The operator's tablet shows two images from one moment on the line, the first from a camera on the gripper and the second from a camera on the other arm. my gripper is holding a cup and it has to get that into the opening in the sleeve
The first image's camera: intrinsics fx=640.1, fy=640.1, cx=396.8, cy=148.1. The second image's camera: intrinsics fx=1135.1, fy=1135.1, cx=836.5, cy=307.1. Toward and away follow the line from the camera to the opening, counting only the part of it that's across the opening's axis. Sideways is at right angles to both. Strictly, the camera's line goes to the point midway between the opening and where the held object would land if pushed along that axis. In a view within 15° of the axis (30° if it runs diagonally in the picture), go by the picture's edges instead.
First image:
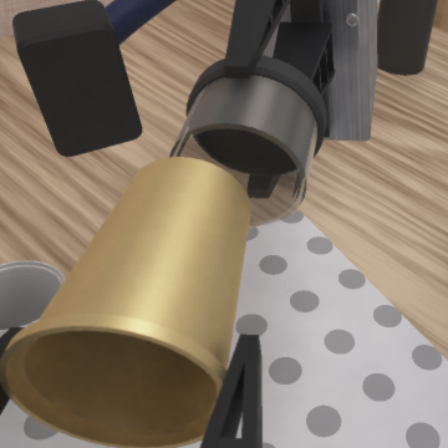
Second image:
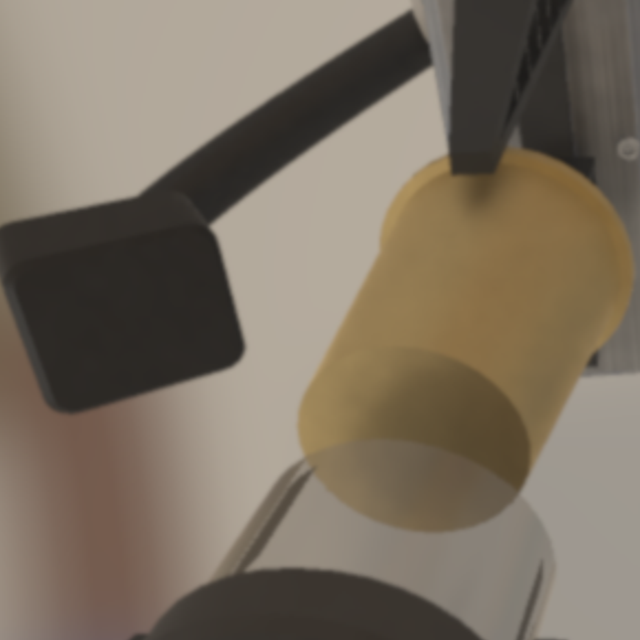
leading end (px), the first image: (191,202)
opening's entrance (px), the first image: (238,178)
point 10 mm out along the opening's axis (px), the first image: (226,212)
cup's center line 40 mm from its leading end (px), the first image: (119,390)
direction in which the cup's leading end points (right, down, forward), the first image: [0.01, -0.62, 0.78]
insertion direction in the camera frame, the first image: [0.03, -0.63, 0.77]
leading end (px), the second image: (415,444)
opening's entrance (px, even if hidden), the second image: (409,556)
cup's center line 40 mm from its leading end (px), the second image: (509,263)
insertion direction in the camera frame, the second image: [-0.01, 0.51, -0.86]
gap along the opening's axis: 0.86 cm
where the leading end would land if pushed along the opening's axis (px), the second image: (385,499)
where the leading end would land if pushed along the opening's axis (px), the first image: (203,173)
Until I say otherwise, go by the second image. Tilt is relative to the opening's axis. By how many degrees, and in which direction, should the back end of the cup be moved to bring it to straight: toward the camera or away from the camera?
2°, toward the camera
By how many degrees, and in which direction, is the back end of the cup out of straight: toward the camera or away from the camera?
2°, away from the camera
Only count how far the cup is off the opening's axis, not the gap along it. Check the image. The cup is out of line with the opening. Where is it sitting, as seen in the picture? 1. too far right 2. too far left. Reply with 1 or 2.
2
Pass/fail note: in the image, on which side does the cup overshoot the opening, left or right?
Left
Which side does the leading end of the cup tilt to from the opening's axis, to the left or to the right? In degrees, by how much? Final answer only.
0°
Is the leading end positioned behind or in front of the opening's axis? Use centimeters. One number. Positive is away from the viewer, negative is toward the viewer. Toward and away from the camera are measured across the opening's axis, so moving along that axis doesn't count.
-0.57
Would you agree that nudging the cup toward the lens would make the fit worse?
Yes
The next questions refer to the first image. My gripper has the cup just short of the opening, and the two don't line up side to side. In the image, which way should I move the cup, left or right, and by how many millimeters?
Right, 6.9 mm
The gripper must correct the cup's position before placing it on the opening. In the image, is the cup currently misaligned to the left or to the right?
To the left
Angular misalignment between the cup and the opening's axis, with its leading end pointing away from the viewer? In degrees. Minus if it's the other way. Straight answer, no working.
1
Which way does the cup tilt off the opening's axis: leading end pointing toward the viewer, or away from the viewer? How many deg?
away, 1°
